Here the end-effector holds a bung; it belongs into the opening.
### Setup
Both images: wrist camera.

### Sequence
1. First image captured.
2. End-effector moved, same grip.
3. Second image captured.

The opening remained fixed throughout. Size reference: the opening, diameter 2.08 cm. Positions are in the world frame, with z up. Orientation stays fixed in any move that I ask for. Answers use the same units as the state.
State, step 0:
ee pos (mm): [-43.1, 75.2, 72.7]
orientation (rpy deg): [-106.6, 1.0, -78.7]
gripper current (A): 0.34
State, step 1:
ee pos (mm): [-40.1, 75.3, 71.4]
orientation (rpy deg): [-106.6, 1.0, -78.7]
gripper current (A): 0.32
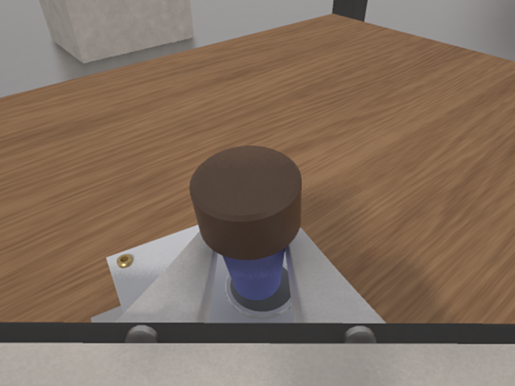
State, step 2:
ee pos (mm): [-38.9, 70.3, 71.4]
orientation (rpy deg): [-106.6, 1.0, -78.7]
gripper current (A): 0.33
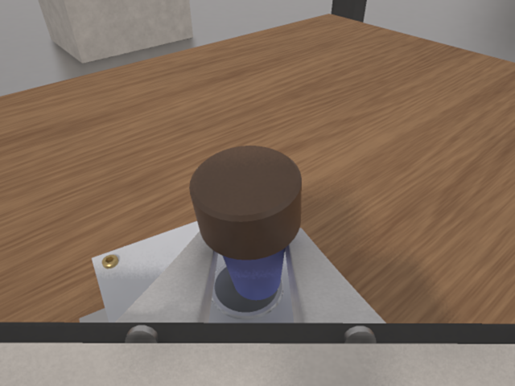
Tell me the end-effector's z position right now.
71.4 mm
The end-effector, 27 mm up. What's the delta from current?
[0.0, 0.0, 27.0]
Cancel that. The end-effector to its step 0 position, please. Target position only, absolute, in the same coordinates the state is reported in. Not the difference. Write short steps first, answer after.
Now at [-38.9, 70.3, 71.4]
Move by [-4.2, 4.9, 1.3]
x: -38.9 - 4.2 = -43.1
y: 70.3 + 4.9 = 75.2
z: 71.4 + 1.3 = 72.7
=> [-43.1, 75.2, 72.7]
